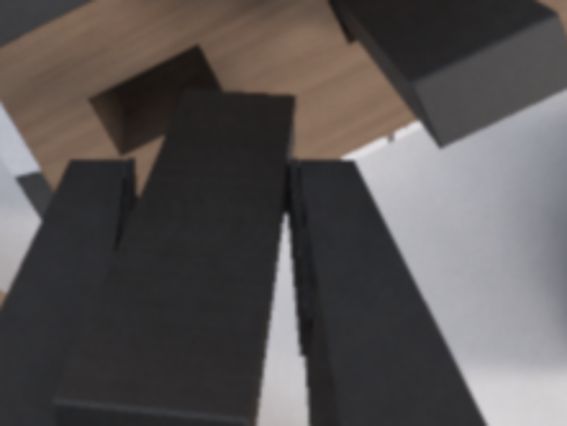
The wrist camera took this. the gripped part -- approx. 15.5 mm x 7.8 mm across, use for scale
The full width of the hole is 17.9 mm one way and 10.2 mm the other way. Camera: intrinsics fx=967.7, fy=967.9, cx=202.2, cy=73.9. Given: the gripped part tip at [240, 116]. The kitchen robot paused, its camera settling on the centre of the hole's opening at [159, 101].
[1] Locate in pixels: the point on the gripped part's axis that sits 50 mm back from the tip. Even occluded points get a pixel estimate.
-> [181, 335]
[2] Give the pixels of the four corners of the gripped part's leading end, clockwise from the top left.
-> [185, 87], [296, 93], [294, 144], [185, 138]
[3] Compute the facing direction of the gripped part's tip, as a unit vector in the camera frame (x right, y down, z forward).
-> [0.14, -0.37, 0.92]
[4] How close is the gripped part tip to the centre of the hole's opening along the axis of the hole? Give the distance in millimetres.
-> 5 mm
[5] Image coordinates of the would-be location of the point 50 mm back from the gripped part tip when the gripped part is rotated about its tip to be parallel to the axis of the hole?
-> [287, 304]
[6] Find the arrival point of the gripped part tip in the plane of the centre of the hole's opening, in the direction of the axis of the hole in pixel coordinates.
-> [237, 105]
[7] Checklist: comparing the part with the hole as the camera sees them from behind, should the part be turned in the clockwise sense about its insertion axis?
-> No
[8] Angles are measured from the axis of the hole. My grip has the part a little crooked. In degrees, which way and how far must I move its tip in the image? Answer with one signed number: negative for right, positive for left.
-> 12°
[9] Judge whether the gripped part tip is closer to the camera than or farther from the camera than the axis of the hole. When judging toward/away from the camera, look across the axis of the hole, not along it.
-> farther
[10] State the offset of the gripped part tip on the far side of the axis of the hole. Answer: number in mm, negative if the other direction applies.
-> 2
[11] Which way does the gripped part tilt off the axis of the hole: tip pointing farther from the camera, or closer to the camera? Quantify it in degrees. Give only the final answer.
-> closer, 3°
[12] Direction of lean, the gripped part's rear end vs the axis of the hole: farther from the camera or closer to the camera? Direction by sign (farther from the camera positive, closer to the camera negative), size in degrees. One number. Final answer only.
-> 3
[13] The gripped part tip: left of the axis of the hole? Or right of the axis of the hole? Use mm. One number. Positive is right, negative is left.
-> 11
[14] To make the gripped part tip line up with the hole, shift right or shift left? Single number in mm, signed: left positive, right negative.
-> 11
